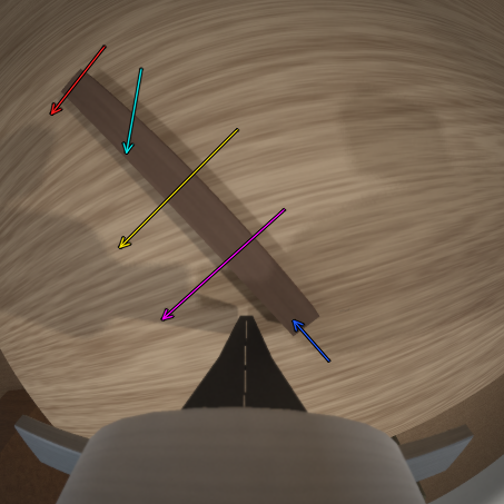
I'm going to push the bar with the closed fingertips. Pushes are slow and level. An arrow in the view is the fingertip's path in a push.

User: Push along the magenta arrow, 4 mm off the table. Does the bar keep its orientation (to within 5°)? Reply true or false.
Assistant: false
